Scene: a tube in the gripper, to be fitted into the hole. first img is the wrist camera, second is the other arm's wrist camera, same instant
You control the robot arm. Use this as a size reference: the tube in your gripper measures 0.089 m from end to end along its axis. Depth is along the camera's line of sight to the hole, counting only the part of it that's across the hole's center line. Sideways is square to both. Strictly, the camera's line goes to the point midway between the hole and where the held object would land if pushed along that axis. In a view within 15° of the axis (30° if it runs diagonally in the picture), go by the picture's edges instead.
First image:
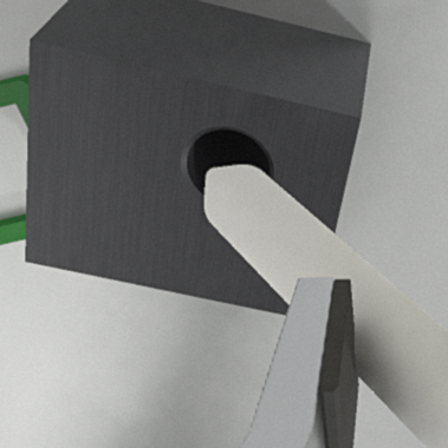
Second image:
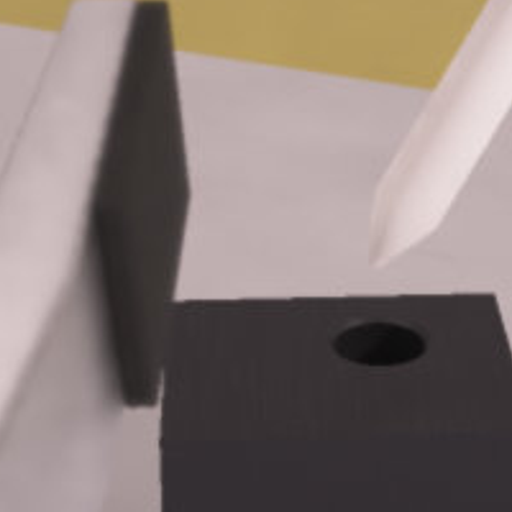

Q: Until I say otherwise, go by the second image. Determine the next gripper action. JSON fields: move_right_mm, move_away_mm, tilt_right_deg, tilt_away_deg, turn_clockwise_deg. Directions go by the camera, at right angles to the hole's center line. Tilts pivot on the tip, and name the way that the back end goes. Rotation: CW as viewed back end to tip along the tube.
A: {"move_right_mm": 1.3, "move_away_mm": -4.6, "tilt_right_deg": -29, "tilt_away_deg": -13, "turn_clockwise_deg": 0}
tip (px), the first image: (214, 176)
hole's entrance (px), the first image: (227, 170)
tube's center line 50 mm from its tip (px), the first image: (345, 300)
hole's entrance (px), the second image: (379, 340)
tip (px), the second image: (373, 263)
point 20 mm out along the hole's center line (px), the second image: (381, 237)
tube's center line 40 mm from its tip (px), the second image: (490, 68)
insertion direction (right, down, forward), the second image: [-0.02, 0.92, 0.39]
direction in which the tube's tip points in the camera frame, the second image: [-0.51, 0.85, 0.15]
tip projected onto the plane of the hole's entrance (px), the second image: (372, 327)
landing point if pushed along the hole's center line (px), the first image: (226, 146)
